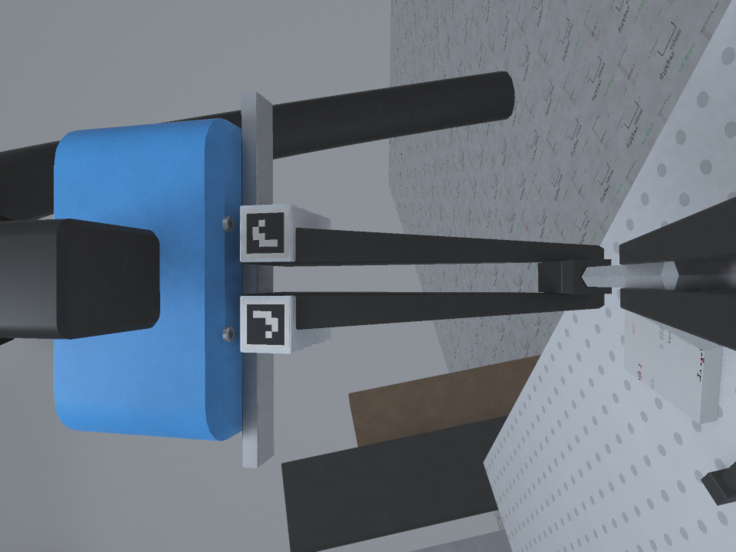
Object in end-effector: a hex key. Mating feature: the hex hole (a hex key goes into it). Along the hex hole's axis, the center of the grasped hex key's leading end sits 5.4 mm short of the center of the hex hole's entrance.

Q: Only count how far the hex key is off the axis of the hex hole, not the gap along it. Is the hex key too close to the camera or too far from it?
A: Too close
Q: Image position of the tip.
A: [592, 276]
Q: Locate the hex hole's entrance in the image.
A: [592, 276]
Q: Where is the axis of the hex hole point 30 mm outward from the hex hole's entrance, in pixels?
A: [653, 275]
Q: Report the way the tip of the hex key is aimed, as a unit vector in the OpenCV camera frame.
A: [0.01, 0.01, 1.00]
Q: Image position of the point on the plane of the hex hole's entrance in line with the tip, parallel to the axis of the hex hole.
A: [583, 276]
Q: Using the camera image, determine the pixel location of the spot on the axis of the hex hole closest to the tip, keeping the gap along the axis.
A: [601, 276]
